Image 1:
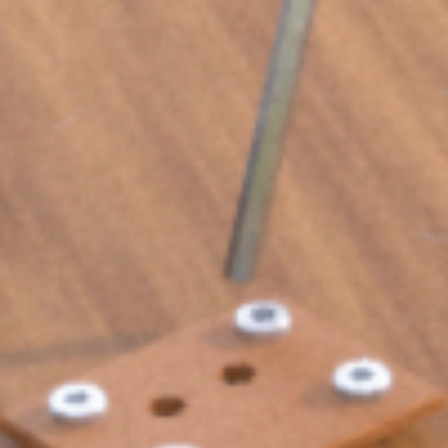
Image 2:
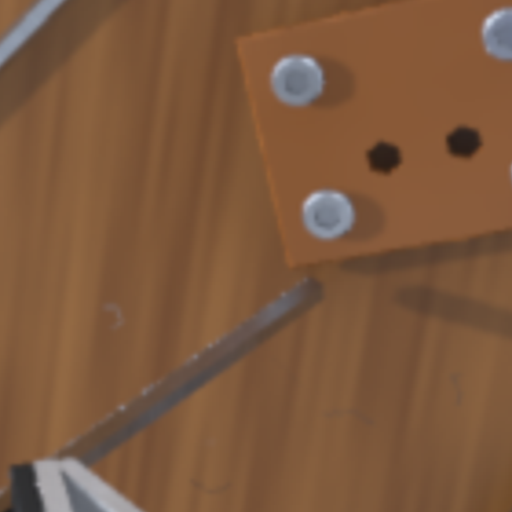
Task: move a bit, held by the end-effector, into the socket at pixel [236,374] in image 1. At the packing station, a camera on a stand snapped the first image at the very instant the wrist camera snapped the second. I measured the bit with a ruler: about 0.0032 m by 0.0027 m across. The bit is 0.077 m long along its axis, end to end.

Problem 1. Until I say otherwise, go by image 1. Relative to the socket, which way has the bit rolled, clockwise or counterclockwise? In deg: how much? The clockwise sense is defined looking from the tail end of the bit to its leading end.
Hard to tell from this view: probably between 25° clockwise and 4° counterclockwise. I'd look again from closer, or from another side.

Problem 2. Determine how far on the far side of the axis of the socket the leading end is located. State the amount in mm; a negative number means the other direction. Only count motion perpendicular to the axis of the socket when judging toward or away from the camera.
16.0

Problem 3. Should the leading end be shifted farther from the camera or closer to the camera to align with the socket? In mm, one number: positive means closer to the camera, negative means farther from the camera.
16.0

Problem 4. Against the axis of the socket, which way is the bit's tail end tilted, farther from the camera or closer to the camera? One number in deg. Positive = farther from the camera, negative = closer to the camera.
13

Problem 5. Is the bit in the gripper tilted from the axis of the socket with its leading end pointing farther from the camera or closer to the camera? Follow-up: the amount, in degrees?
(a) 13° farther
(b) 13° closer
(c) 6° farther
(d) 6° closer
b

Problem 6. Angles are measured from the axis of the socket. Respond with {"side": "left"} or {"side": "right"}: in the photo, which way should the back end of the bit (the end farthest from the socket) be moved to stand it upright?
{"side": "left"}

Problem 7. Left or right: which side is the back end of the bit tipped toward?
Right
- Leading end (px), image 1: (238, 279)
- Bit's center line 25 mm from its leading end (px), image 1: (294, 27)
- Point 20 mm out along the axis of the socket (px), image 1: (222, 184)
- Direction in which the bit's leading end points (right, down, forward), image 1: [-0.24, 0.93, 0.29]
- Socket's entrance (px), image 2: (384, 158)
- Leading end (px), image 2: (313, 289)
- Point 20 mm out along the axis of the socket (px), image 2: (360, 206)
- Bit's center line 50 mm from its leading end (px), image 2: (49, 476)
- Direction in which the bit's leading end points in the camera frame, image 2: [0.66, -0.35, 0.66]
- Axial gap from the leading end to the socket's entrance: 0.6 mm
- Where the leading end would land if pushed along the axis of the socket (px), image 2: (314, 288)
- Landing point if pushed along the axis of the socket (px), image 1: (239, 285)

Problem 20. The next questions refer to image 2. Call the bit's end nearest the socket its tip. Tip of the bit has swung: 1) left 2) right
2

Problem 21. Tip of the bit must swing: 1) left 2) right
1
